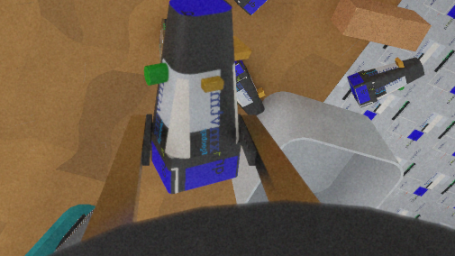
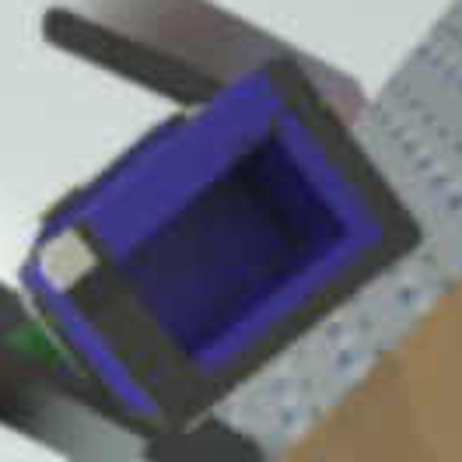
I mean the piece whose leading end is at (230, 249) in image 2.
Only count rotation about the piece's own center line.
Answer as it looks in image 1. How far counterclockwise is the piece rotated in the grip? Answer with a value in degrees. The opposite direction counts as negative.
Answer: 20
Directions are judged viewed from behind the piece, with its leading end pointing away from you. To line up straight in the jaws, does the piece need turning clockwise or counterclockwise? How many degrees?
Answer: Clockwise, 20 degrees
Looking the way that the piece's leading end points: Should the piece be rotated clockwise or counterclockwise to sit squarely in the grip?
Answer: Clockwise
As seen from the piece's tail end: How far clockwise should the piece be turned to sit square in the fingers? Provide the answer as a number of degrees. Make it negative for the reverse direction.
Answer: 20
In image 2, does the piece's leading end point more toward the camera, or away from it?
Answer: Toward
